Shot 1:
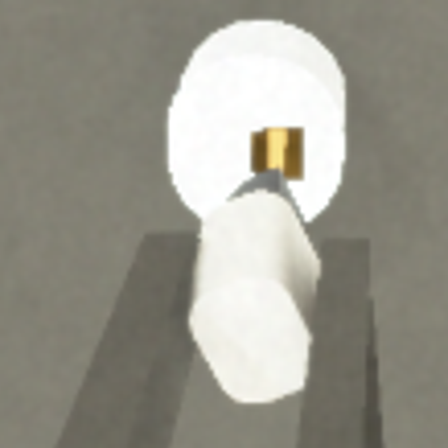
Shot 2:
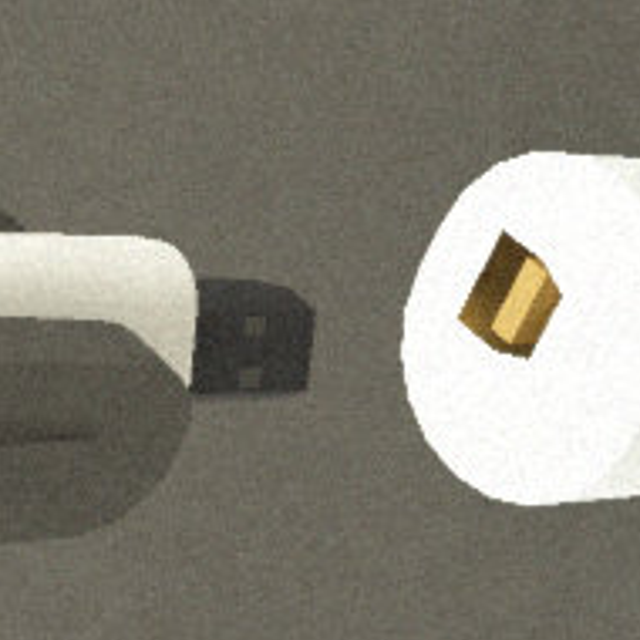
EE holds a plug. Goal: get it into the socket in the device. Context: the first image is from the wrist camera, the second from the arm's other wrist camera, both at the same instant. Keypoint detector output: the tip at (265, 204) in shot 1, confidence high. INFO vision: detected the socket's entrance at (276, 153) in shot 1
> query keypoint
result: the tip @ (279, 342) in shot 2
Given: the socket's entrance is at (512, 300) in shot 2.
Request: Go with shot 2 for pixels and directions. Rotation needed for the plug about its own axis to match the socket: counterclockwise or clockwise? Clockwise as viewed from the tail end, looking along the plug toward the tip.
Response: Clockwise
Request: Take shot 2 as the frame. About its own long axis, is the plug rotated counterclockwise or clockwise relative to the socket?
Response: Counterclockwise
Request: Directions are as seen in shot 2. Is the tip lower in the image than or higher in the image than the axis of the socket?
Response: Lower
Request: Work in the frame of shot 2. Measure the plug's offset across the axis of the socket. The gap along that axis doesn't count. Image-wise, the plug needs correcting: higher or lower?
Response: Higher
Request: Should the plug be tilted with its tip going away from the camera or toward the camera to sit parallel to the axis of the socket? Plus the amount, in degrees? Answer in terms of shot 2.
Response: Away, 3°
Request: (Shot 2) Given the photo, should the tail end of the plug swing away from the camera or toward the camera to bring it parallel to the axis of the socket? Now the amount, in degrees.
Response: Toward, 3°
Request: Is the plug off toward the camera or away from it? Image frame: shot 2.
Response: away
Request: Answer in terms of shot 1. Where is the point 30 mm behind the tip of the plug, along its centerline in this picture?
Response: (255, 335)
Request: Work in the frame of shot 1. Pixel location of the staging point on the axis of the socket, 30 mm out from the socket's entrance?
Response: (257, 260)
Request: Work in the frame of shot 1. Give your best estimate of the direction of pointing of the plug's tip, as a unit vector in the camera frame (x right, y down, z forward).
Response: [-0.14, -0.34, 0.93]
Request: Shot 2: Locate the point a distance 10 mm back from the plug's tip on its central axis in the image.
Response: (169, 343)
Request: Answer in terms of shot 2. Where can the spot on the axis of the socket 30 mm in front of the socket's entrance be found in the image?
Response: (226, 302)
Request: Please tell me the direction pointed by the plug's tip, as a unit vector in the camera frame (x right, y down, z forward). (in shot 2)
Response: [0.83, -0.02, 0.56]
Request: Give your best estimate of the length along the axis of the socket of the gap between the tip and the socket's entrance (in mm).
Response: 22.7 mm
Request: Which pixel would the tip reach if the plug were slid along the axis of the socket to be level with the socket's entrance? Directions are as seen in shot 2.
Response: (488, 338)
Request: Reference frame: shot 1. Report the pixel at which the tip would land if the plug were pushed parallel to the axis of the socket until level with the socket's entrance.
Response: (278, 129)
